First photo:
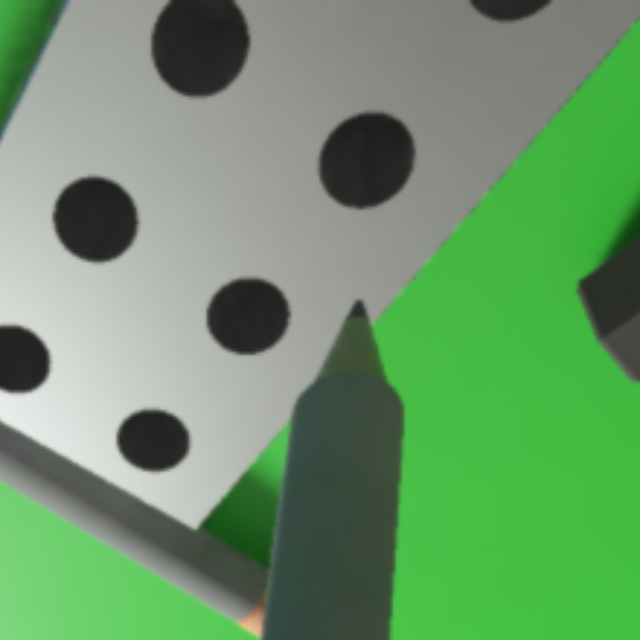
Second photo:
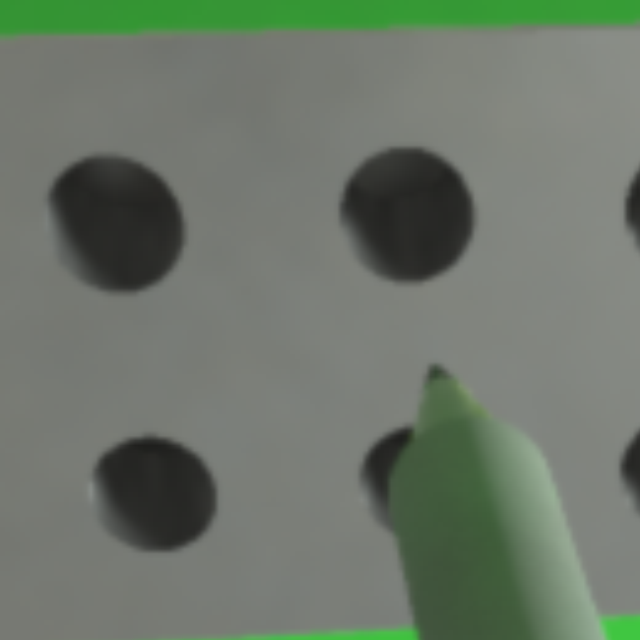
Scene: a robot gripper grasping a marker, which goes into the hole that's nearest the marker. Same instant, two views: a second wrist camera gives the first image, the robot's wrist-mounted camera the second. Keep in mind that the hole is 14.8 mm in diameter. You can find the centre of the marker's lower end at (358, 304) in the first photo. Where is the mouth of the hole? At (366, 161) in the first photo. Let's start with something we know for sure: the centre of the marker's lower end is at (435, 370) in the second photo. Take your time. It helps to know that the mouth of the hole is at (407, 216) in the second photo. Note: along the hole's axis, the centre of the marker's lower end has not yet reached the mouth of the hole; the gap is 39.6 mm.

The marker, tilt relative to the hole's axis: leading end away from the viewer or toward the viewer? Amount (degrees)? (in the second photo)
1° toward

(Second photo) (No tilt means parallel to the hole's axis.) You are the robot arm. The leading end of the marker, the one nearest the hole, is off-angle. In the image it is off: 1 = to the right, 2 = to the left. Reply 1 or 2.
2

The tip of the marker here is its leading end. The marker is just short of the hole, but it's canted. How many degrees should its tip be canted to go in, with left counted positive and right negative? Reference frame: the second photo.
-2°

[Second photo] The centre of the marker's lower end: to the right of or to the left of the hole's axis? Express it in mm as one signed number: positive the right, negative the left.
0.0

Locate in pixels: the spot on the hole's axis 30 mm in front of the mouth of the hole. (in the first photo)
(360, 266)

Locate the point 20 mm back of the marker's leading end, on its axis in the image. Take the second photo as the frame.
(462, 466)

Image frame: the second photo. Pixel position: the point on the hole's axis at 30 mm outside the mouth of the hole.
(428, 329)

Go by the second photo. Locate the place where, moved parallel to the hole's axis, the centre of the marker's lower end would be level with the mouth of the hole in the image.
(407, 216)

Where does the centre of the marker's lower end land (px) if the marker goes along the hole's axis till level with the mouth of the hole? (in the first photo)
(366, 161)

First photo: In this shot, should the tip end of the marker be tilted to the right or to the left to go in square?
It should be tilted to the left.

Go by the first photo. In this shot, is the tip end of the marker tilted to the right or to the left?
It's tilted to the right.
